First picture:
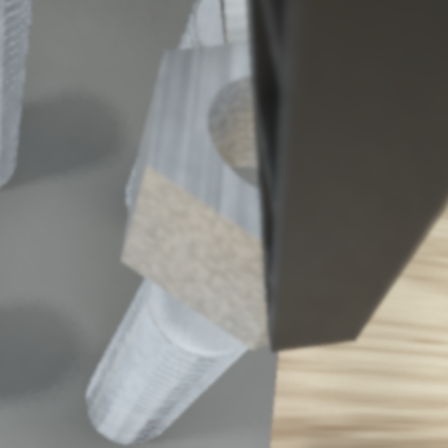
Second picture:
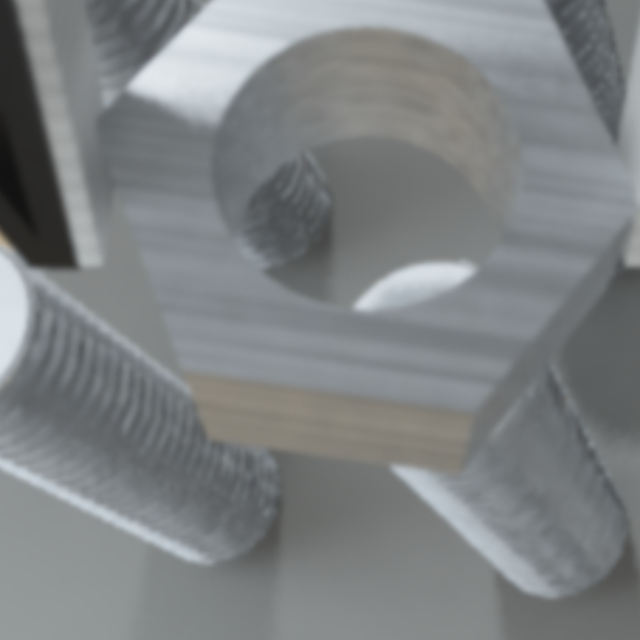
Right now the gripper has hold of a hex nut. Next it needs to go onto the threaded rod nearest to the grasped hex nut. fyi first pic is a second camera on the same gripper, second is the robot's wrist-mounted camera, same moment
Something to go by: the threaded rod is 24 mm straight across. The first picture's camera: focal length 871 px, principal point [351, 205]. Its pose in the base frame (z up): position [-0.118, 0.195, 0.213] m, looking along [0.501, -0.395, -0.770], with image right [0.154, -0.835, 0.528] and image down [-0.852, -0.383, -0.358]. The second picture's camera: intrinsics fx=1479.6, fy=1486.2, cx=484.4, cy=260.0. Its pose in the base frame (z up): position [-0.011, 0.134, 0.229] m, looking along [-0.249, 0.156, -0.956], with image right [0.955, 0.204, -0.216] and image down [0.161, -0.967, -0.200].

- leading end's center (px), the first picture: [256, 227]
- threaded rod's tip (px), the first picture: [211, 293]
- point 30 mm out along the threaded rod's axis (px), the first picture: [258, 230]
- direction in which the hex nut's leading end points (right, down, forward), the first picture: [-0.35, 0.63, 0.70]
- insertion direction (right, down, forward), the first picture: [-0.37, 0.40, 0.84]
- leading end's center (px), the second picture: [368, 257]
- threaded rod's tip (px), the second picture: [430, 355]
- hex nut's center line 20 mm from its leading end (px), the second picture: [368, 164]
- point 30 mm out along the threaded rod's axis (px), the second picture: [356, 255]
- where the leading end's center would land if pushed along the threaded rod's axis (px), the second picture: [439, 354]
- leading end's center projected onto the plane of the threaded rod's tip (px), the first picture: [211, 288]
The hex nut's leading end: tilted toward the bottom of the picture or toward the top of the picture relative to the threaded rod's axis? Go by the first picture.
down
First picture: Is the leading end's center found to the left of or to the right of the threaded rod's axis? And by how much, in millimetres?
left, 0.1 mm
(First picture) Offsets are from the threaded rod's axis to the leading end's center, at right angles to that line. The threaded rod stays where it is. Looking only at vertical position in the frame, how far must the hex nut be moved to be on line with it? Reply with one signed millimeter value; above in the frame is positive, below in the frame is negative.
-1.0 mm
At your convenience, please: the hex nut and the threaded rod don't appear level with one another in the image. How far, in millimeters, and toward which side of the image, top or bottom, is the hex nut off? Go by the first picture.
Toward the top, 1.0 mm
